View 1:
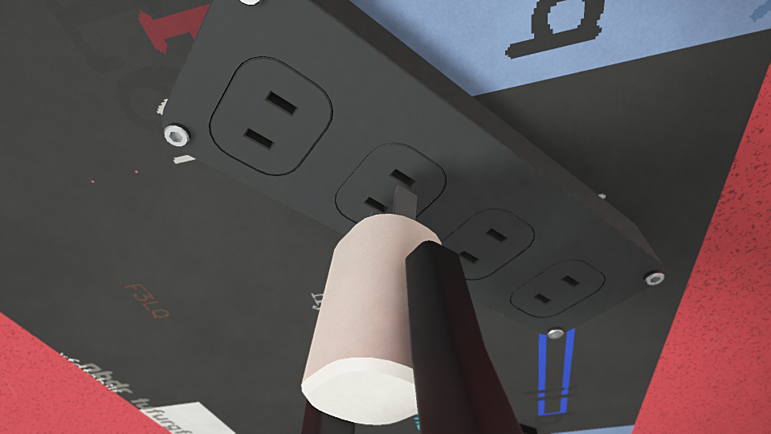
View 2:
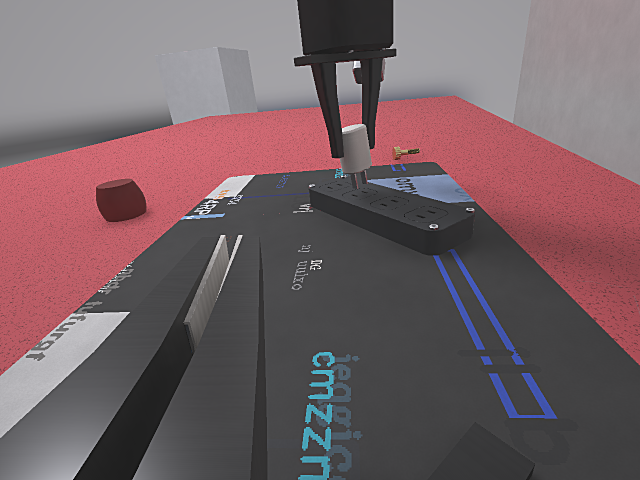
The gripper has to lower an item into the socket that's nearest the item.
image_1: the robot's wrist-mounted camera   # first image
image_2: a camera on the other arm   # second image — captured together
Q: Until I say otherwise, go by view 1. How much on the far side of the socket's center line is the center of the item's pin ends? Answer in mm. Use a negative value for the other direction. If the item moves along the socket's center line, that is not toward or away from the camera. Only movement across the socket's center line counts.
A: -1.4
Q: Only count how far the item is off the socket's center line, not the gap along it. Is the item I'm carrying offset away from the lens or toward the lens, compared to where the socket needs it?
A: It's offset toward the lens.
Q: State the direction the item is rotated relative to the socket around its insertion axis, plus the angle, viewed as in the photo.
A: counterclockwise, 3°
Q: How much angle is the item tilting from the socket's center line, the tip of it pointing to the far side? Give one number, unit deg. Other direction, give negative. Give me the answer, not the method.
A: -3
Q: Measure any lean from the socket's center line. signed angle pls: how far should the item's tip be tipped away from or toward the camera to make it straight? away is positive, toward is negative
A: +3°
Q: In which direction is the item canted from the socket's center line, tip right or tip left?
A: right
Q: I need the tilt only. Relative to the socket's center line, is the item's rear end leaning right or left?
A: left
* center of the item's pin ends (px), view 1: (393, 204)
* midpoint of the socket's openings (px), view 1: (389, 192)
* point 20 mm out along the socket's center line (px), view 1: (391, 240)
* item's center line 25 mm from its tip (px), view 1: (383, 275)
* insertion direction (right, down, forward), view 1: [-0.01, -0.66, 0.75]
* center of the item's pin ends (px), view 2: (360, 186)
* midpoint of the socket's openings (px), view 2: (359, 193)
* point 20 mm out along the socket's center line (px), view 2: (358, 173)
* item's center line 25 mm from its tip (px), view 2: (355, 160)
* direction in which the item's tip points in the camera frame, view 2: [0.22, 0.87, 0.44]
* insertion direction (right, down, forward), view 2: [0.09, 0.90, 0.44]
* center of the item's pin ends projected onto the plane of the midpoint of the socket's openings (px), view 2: (360, 193)
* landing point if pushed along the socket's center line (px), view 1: (392, 188)
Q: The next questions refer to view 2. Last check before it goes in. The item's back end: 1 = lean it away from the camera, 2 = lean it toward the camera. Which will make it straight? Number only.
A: 1
